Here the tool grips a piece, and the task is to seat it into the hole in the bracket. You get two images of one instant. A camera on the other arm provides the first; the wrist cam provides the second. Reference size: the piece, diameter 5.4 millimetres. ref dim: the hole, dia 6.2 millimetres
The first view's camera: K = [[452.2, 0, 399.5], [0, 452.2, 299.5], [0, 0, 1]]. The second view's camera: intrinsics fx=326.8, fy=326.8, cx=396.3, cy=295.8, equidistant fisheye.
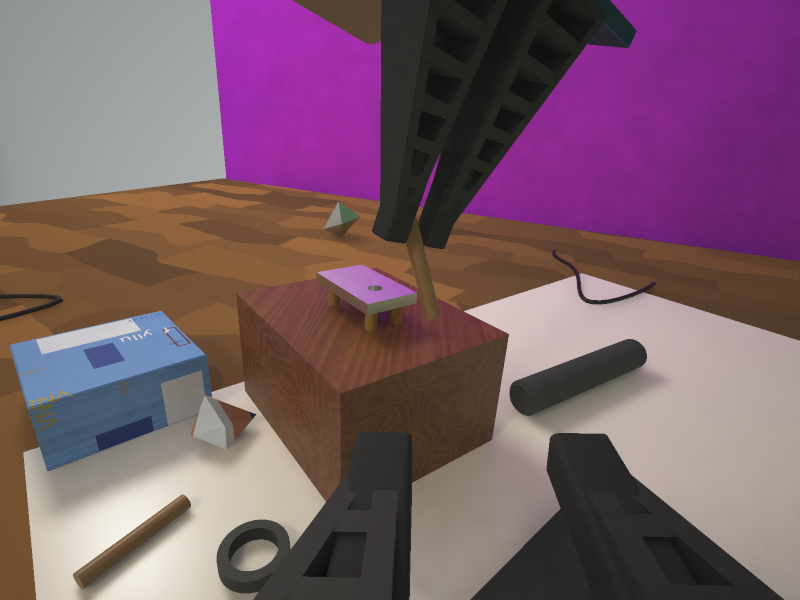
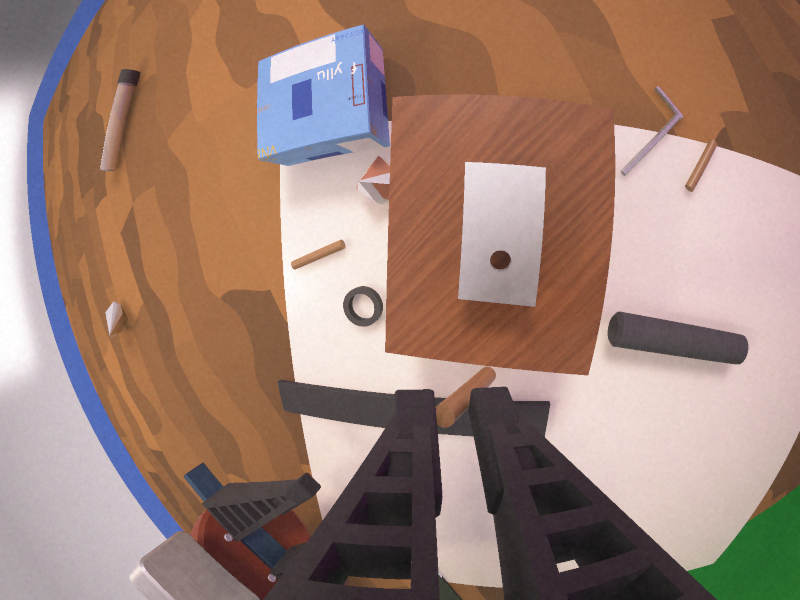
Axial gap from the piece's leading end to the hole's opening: 1.8 mm
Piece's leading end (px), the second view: [487, 375]
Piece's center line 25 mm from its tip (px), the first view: [415, 247]
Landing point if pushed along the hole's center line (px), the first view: [432, 320]
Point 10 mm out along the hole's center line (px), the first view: [375, 263]
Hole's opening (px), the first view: [375, 288]
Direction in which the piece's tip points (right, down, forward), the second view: [0.52, -0.05, 0.85]
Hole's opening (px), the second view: [500, 261]
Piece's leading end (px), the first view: [432, 315]
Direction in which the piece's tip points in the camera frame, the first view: [0.25, 0.88, 0.41]
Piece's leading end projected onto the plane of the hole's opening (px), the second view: [487, 372]
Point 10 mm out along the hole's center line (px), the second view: [501, 265]
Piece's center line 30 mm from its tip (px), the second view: [450, 409]
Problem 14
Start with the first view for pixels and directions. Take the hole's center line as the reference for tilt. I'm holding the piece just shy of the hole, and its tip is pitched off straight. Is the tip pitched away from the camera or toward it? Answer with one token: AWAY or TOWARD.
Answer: AWAY
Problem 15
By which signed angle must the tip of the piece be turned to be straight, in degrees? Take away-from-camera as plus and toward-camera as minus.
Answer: -3°
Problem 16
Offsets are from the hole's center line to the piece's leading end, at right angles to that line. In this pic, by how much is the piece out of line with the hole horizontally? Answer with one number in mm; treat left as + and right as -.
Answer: -21.5 mm
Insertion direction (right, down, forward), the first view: [-0.05, 0.92, 0.38]
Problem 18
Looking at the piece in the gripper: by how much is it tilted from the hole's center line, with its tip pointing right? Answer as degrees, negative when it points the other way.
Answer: 17
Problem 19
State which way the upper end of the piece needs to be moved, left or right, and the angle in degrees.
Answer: Right, 17 degrees
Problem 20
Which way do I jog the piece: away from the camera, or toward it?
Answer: away
